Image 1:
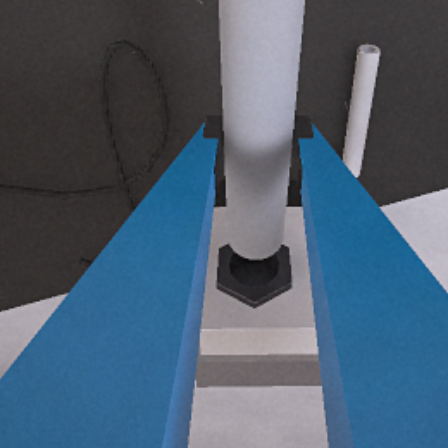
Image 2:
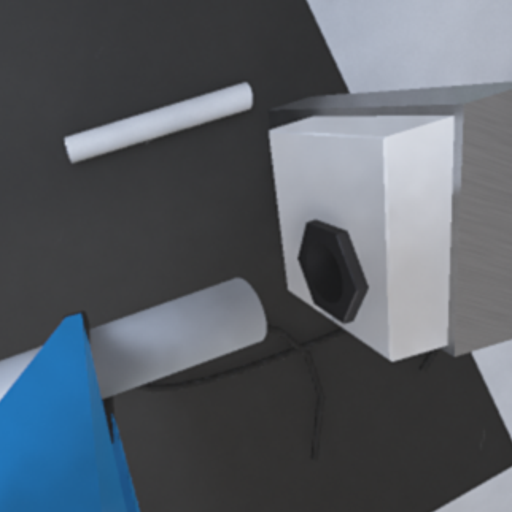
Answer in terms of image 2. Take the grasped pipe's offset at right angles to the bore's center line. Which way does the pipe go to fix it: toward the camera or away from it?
Away from the camera, 9 mm.

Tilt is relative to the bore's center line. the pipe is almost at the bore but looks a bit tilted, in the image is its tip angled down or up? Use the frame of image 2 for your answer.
its tip is angled up.

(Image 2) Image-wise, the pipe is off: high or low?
Low

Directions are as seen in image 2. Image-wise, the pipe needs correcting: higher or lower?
Higher

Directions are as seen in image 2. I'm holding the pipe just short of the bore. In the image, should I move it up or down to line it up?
up

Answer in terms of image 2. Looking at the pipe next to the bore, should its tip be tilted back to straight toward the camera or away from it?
Its tip should be tilted back toward the camera.

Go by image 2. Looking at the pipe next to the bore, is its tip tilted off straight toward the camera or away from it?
Its tip is tilted off away from the camera.
